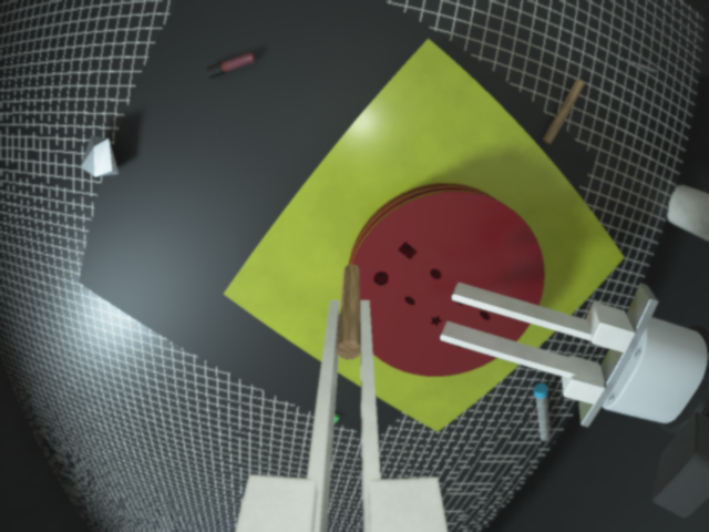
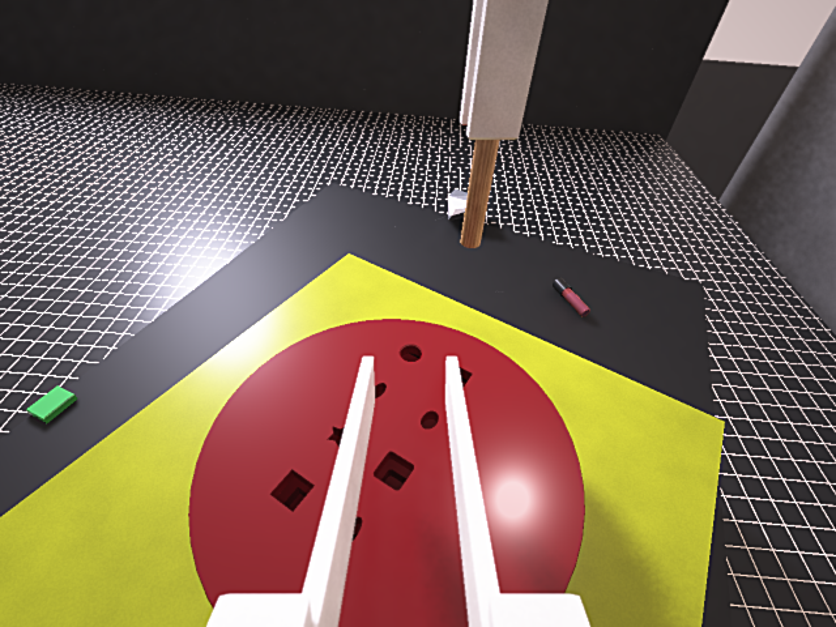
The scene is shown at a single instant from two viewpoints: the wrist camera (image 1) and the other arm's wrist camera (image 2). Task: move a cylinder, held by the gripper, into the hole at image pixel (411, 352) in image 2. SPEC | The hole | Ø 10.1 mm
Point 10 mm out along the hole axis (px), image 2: [412, 338]
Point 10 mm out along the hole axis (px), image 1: [382, 285]
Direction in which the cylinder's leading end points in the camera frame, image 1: [0.00, -0.37, 0.93]
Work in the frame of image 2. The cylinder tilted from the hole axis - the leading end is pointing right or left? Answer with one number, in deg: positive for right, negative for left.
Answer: 0
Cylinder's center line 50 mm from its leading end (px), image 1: [349, 321]
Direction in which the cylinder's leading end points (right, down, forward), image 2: [-0.05, 0.71, 0.70]
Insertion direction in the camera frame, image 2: [-0.05, 0.72, 0.69]
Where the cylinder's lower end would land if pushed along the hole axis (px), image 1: [353, 241]
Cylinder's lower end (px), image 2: [470, 242]
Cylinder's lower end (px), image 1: [351, 271]
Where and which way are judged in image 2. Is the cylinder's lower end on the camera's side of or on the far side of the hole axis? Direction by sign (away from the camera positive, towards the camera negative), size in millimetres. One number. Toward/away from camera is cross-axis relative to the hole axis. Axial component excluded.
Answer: 24.5
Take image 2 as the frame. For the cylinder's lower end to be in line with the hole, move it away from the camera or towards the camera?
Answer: Towards
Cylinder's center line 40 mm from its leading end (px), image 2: [485, 151]
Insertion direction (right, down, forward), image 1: [0.01, -0.37, 0.93]
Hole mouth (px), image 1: [381, 278]
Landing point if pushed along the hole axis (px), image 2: [457, 321]
